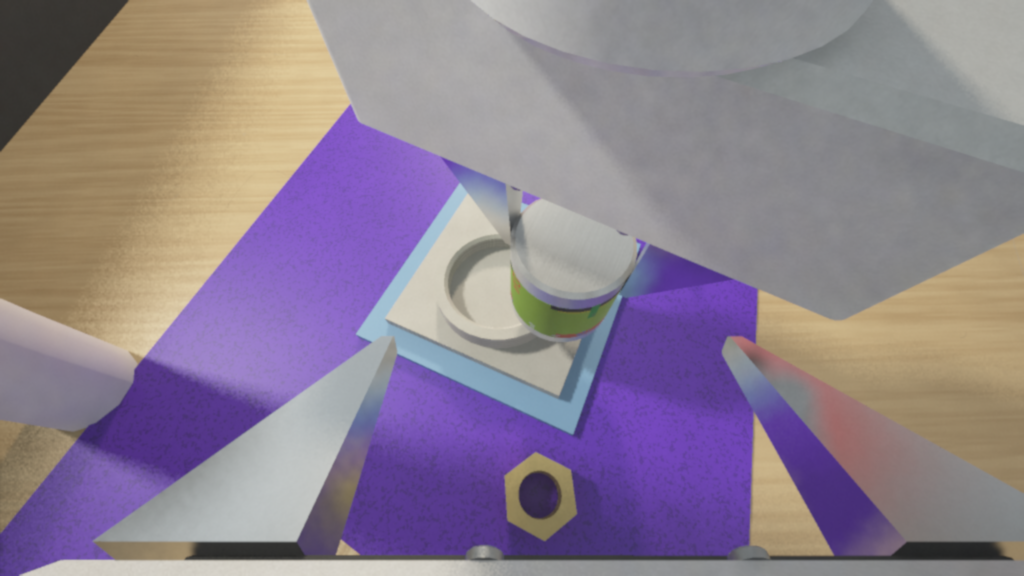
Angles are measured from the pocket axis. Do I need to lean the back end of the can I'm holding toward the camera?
No.
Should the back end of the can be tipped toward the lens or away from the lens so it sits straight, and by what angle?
Away from the lens, 2°
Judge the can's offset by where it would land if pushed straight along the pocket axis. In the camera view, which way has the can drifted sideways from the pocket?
To the right
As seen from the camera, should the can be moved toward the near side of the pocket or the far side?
far
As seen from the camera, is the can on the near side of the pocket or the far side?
near
